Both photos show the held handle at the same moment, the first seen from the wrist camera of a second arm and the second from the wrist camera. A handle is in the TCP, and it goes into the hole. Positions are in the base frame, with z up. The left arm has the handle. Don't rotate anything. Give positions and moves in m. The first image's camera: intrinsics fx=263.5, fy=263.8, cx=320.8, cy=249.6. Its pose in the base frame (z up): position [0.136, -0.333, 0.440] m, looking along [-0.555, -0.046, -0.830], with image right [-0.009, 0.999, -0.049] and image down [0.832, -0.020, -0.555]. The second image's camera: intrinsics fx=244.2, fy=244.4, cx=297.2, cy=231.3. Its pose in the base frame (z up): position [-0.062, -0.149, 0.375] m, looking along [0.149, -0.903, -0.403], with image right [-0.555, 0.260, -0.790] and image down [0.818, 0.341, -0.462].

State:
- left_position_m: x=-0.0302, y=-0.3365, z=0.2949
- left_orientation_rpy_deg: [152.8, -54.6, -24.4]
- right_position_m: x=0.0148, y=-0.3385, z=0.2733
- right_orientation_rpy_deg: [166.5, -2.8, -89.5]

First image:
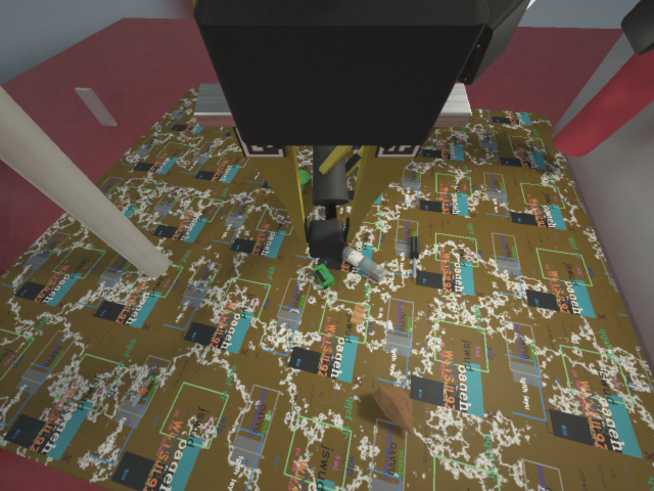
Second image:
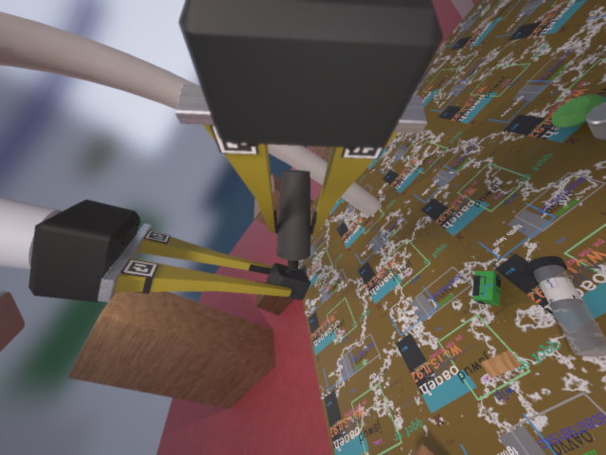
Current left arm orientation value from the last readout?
[152.8, -54.6, -24.4]

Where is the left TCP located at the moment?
x=-0.0302, y=-0.3365, z=0.2949

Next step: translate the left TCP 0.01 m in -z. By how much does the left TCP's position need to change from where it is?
x=0.0000, y=0.0000, z=-0.0100
